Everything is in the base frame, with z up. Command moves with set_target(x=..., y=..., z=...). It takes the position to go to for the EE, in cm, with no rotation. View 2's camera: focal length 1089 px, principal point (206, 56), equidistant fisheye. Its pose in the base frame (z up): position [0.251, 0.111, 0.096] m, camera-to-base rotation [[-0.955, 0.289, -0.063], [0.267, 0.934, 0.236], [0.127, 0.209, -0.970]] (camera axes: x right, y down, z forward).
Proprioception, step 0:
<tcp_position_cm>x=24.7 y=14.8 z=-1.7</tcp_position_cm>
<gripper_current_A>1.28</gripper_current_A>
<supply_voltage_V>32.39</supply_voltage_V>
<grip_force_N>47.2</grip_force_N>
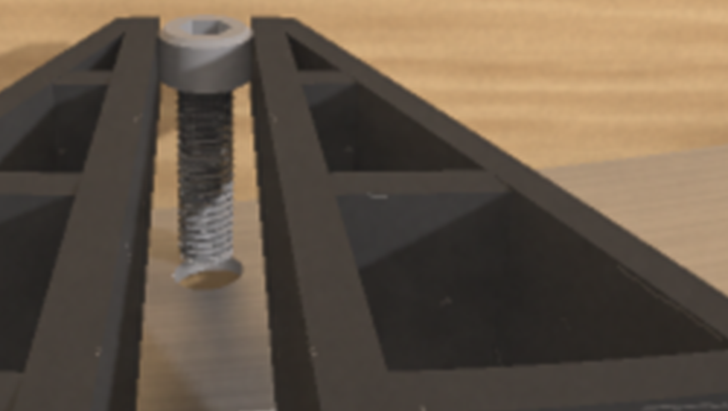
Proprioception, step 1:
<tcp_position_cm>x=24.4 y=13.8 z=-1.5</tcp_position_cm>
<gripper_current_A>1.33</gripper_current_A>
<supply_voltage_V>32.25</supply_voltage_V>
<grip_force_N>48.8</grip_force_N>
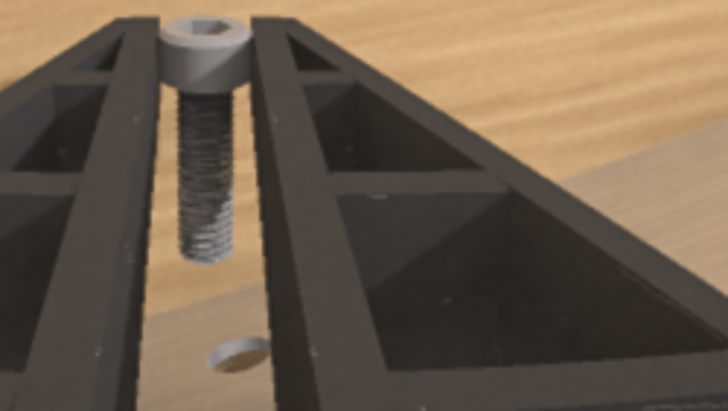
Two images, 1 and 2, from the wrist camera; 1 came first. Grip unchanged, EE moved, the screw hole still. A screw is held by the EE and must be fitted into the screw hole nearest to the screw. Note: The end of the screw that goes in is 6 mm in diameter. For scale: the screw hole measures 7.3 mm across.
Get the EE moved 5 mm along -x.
set_target(x=23.9, y=13.8, z=-1.5)
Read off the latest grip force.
48.8 N
